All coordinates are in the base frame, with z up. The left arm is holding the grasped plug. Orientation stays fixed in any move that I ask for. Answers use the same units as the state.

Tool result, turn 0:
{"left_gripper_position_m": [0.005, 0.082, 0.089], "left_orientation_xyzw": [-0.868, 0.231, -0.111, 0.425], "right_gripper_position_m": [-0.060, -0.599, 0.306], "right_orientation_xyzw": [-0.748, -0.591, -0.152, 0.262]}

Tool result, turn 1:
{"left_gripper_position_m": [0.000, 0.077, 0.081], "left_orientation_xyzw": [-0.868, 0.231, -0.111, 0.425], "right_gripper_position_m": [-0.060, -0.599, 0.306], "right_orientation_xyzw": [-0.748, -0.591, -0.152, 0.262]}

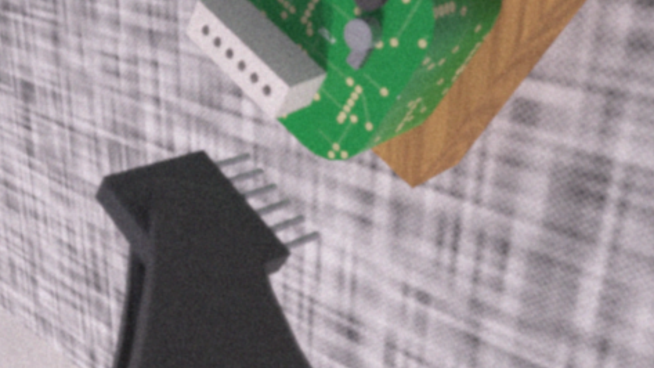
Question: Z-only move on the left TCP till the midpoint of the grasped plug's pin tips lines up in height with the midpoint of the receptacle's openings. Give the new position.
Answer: [0.000, 0.077, 0.066]
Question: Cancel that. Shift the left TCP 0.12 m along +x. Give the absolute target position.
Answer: [0.120, 0.077, 0.081]
